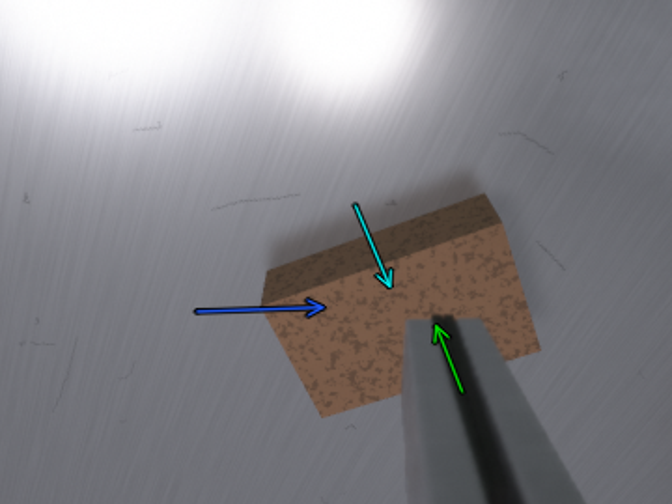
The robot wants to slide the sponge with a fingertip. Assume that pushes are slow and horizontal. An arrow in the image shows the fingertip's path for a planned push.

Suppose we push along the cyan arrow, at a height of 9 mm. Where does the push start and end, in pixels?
From (355, 205) to (389, 286)

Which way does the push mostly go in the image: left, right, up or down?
down

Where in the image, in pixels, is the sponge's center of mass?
(400, 309)

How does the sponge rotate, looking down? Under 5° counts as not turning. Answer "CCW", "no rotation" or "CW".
no rotation
